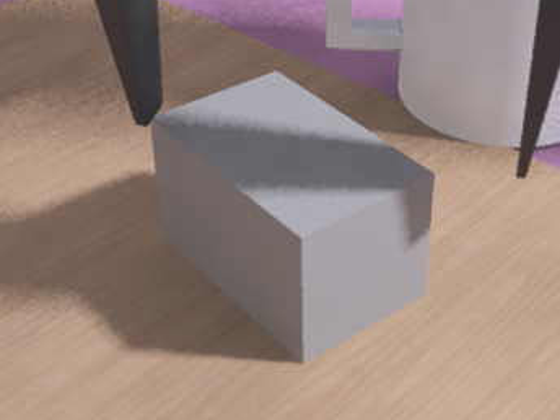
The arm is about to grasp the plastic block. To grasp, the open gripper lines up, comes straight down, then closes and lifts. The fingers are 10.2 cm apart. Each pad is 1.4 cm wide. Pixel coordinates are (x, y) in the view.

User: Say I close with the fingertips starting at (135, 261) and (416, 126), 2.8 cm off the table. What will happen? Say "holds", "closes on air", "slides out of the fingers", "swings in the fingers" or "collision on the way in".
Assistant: holds
